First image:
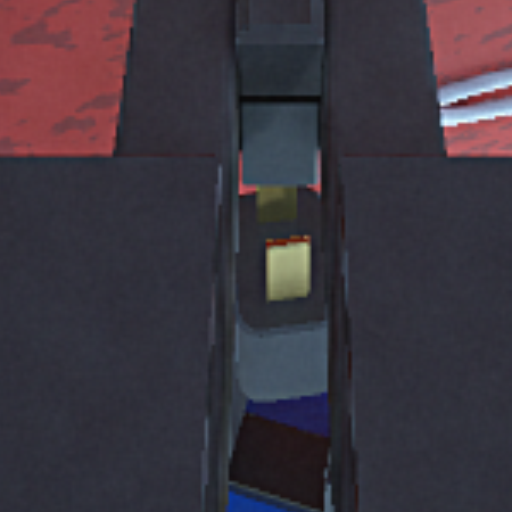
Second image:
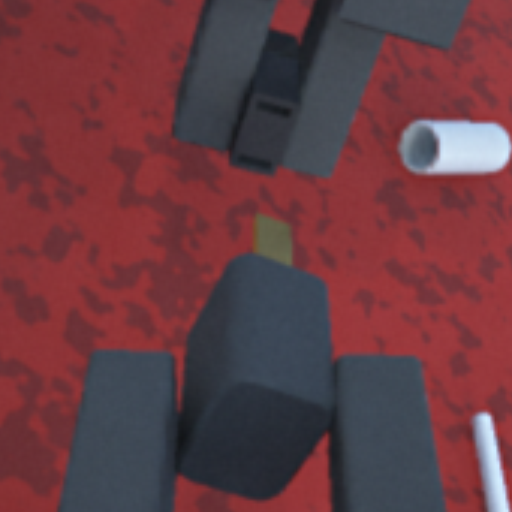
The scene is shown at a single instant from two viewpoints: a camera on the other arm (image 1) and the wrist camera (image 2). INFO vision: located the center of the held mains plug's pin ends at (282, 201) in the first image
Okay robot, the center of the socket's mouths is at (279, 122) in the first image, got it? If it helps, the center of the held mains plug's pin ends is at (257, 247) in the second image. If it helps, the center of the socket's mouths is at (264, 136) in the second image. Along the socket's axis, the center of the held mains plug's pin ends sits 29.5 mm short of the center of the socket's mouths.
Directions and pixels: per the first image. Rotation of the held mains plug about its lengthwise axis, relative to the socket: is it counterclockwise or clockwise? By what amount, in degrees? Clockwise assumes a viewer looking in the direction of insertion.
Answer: 7.5° clockwise
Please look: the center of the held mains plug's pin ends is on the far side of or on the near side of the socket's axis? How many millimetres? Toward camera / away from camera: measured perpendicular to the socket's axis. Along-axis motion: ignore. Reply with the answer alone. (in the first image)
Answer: 5 mm to the far side
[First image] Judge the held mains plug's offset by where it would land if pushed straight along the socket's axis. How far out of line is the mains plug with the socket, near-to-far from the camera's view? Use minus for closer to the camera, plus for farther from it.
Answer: +5 mm
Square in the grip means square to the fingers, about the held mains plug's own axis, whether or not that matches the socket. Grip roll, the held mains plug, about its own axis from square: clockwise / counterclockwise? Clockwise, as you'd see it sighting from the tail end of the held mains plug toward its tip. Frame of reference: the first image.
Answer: Clockwise
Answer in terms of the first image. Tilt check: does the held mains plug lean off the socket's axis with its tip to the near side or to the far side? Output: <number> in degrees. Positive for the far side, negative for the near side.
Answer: 0.0
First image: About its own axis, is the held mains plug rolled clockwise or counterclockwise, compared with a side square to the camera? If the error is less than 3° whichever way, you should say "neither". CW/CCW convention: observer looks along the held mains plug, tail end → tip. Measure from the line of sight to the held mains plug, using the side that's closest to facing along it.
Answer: Clockwise
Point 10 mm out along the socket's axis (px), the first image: (279, 162)
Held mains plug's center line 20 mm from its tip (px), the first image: (281, 263)
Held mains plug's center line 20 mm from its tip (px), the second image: (255, 325)
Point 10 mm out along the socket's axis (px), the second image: (263, 164)
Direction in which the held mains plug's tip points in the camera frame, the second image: [0.01, -0.58, 0.82]
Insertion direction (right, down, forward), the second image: [0.01, -0.58, 0.82]
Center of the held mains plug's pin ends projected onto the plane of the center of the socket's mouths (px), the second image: (258, 155)
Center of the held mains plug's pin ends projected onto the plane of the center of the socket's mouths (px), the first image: (282, 90)
